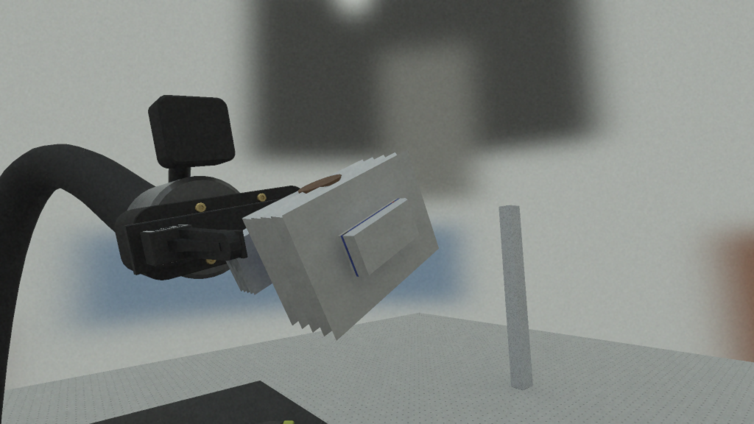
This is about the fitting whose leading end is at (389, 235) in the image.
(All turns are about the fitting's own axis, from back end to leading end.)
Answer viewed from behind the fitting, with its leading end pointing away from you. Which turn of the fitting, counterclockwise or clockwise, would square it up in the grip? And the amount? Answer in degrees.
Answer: Counterclockwise, 15°
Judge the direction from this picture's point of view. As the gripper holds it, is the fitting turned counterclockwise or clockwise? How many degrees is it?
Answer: Counterclockwise, 15°
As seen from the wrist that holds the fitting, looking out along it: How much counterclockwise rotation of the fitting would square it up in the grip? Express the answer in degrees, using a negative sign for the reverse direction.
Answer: 15
